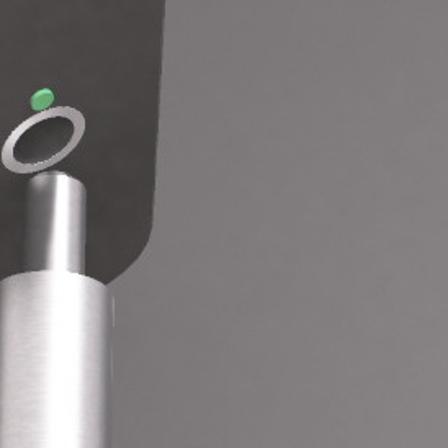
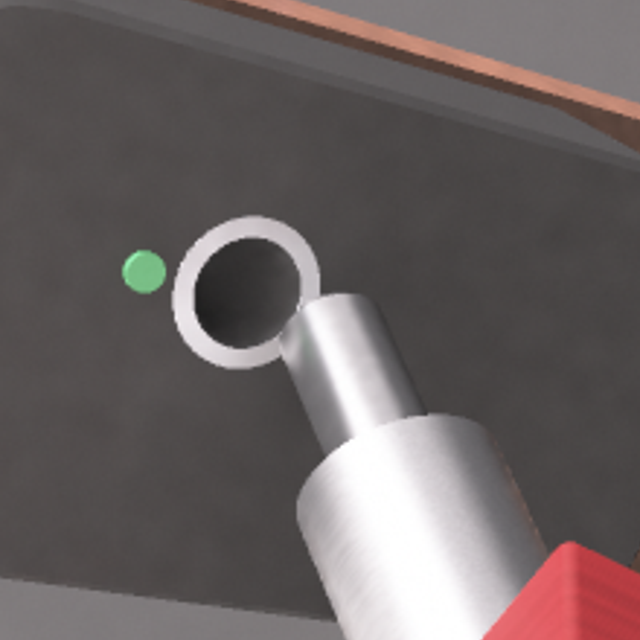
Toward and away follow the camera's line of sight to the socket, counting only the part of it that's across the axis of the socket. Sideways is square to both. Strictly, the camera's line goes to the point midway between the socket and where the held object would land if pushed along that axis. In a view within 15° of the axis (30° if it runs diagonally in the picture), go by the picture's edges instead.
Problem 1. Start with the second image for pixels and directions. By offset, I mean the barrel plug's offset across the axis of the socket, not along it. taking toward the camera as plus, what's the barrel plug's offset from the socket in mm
-3.3 mm

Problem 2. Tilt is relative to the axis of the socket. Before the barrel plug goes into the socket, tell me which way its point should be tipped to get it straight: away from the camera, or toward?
Away

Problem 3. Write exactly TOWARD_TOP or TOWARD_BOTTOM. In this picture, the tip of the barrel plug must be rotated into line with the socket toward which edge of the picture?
TOWARD_BOTTOM

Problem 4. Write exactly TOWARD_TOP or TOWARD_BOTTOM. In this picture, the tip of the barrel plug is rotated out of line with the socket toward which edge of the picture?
TOWARD_TOP
